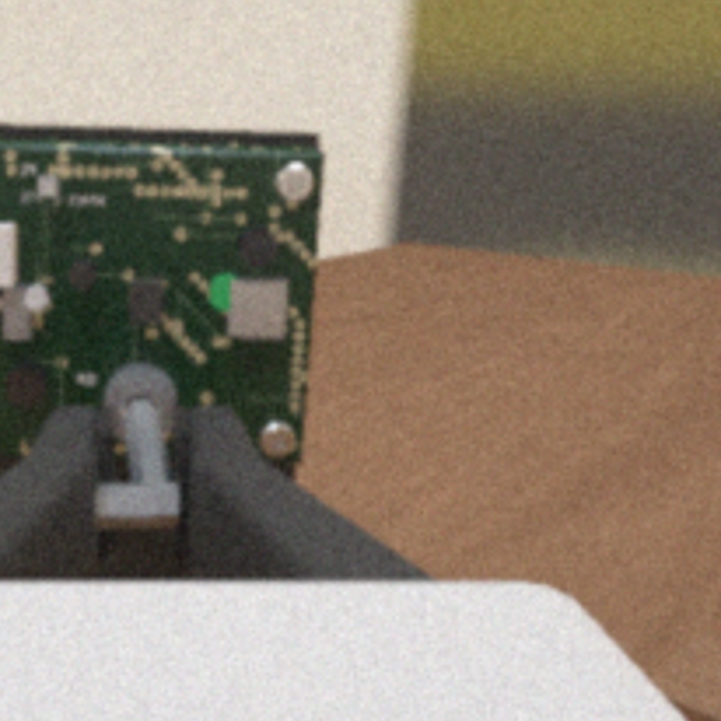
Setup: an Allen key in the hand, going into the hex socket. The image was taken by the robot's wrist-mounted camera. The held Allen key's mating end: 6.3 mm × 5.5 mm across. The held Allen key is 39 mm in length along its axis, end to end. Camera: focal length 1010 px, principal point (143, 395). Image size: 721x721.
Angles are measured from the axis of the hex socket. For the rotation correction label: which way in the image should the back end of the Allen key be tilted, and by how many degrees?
Left, 3°
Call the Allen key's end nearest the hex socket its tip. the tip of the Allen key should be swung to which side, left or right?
right
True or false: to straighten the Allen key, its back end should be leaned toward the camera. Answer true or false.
true
